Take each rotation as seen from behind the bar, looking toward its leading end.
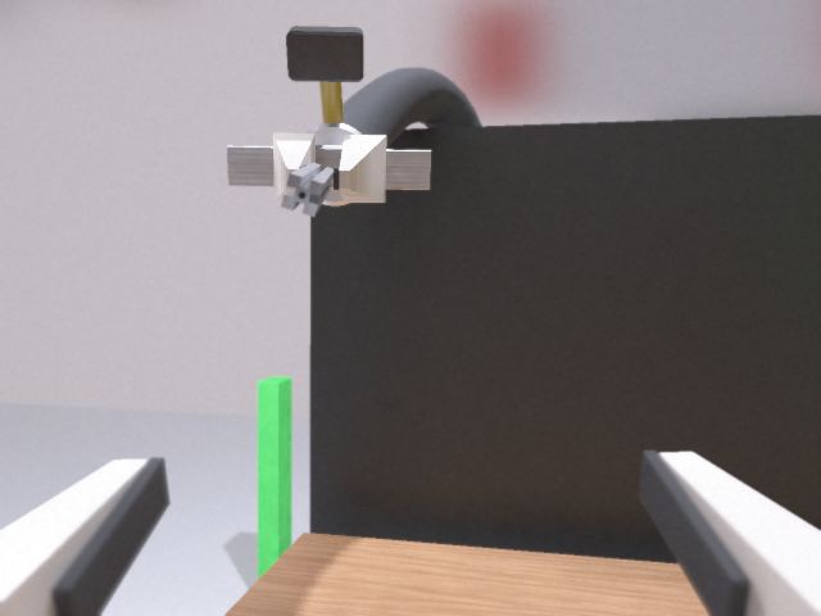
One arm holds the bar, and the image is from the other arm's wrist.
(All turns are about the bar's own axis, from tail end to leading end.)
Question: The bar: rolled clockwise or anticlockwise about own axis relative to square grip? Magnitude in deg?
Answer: Anticlockwise, 15.9°

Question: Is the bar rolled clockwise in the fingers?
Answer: No
